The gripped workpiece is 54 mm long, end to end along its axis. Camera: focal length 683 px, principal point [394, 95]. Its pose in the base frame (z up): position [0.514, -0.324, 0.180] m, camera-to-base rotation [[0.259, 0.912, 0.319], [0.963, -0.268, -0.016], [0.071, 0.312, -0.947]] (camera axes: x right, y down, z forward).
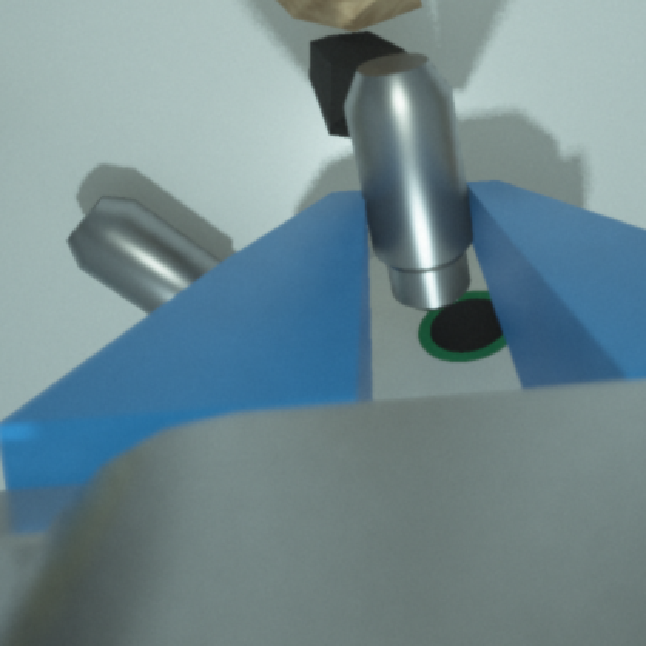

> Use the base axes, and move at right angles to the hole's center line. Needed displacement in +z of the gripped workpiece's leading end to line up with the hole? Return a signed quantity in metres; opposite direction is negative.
0.000
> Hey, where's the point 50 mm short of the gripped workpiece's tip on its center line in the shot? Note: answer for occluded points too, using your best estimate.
[395, 84]
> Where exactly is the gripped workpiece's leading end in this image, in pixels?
[432, 293]
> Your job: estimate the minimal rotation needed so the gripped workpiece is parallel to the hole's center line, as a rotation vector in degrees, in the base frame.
[0, 0, 6]
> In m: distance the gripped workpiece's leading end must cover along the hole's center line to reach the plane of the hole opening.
0.010 m
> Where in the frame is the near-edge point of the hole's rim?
[477, 350]
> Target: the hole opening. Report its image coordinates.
[468, 324]
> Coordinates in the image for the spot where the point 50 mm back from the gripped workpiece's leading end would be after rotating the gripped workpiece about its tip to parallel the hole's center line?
[372, 90]
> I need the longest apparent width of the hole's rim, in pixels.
80 px
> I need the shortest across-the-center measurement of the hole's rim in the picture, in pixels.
52 px
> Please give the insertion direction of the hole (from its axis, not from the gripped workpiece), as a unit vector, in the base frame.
[1.00, 0.00, 0.00]
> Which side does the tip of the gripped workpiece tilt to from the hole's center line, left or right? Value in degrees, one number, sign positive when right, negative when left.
-6
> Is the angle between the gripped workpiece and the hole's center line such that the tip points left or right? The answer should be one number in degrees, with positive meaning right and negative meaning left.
-6
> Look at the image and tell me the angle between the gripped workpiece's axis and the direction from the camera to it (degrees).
55°
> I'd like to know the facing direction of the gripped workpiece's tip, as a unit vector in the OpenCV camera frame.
[0.17, 0.93, 0.32]
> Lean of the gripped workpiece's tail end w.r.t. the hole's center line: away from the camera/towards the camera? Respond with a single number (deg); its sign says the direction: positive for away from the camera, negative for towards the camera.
0
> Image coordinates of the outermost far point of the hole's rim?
[461, 300]
